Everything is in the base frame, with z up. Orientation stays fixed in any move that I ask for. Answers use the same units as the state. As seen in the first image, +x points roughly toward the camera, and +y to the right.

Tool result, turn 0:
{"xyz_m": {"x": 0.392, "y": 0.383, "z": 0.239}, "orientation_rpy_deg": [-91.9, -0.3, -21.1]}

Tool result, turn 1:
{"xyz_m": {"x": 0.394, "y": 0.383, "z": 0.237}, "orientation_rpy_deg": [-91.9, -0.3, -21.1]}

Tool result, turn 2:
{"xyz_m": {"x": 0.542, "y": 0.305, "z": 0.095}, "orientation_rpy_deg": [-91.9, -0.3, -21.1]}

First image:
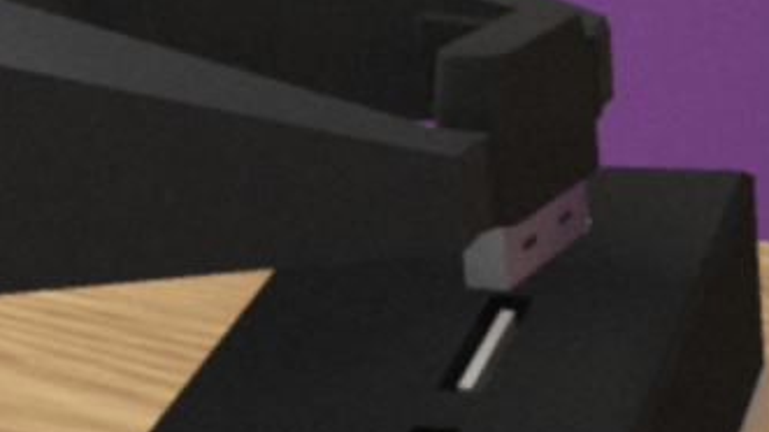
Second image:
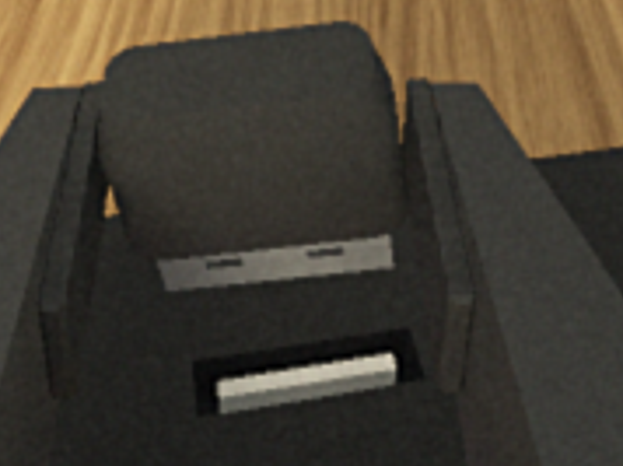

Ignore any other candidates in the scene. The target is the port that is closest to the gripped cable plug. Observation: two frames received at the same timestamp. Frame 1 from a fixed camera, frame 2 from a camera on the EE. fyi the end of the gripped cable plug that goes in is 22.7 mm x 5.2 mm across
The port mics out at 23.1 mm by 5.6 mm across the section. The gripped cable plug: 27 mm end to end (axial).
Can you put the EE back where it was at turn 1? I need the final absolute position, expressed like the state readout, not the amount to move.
{"x": 0.394, "y": 0.383, "z": 0.237}
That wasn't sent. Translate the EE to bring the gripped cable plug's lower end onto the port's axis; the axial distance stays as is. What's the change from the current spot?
{"x": 0.001, "y": -0.006, "z": 0.000}
